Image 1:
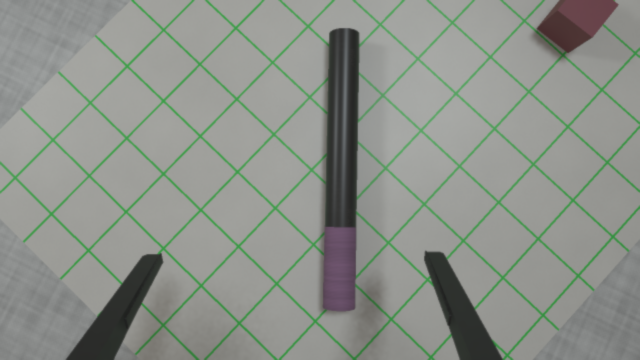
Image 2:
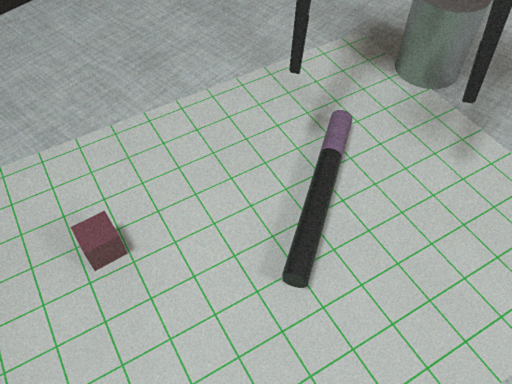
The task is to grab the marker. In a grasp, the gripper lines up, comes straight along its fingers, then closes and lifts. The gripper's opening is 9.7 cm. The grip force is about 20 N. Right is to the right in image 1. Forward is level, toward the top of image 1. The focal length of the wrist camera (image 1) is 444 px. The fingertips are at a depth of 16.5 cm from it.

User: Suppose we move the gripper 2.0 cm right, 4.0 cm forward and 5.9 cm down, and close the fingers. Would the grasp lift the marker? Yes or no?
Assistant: Yes

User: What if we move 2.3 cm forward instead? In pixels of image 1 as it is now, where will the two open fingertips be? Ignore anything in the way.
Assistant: (164, 195) and (423, 193)
